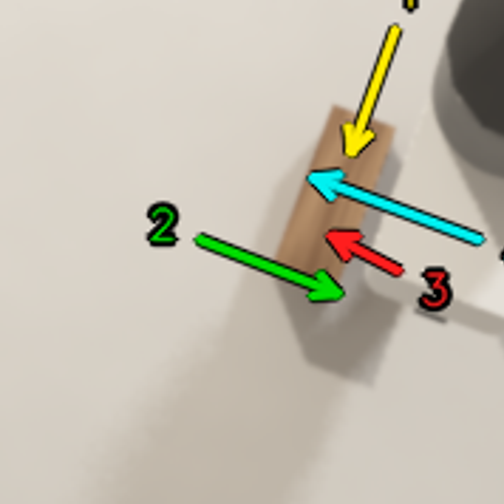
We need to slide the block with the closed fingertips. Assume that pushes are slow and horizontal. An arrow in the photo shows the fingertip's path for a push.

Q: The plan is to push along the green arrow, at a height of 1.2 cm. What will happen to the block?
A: It slides, and turns counterclockwise by about 40° (seen from above).
